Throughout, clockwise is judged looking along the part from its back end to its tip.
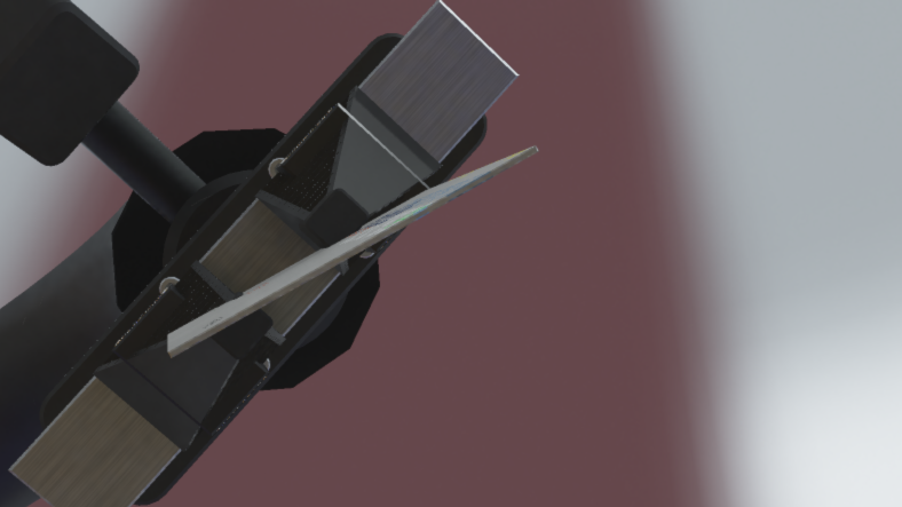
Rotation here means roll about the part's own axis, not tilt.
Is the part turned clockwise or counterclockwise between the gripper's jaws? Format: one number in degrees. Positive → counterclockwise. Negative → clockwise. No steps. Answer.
+19
